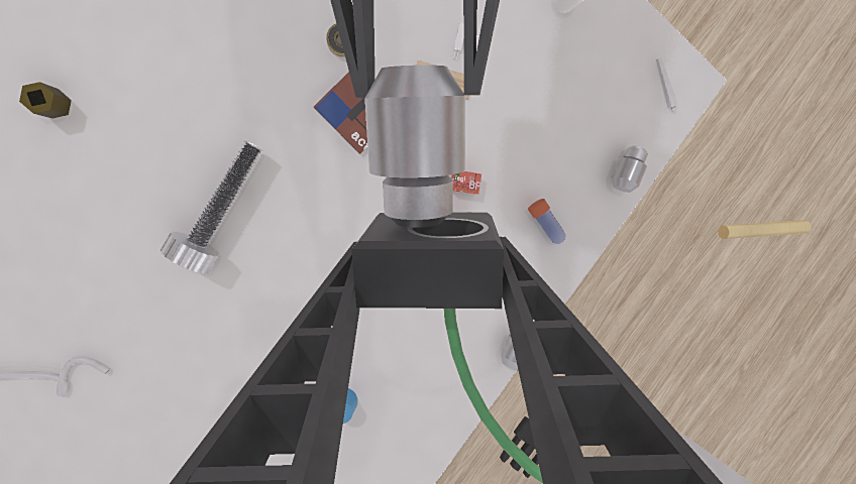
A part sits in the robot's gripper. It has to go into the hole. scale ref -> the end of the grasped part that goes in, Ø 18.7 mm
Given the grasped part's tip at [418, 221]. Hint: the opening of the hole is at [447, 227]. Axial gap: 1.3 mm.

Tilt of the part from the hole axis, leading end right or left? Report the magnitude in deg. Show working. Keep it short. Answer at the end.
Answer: Leading end at [418, 221]
30 mm back along its center line: [415, 107]
If it were straight, that would be at [416, 107]
The difference has a component of 0.5 px left
At about 3.91 px/mm, that's 0.5 / 3.91 = 0.1 mm
Its back end leans asin(0.1 / 30) = 0° that way
Answer: 0 deg
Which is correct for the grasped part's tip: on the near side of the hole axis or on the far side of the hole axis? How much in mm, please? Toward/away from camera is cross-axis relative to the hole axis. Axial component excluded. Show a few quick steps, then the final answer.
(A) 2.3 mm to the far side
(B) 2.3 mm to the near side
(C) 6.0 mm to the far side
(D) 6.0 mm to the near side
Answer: Leading end at [418, 221], hole at [447, 227]
Gap along the axis ≈ 1.3 mm
Pushed straight in, it lands at [418, 226]
Its miss has a component of 2.0 px to the far side
Scale that way ≈ 0.88 px/mm
Offset = 2.0 / 0.88 = 2.3 mm
Answer: A
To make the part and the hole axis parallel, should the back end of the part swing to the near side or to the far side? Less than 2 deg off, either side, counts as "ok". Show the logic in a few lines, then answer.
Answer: If it were straight, the part would be seen about 77° from end-on
It's seen about 76° from end-on
Its back end leans 77 - 76 = 1° to the near side, so its leading end points to the far side
Answer: ok
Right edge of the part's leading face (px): [442, 220]
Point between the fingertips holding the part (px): [417, 96]
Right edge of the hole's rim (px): [483, 227]
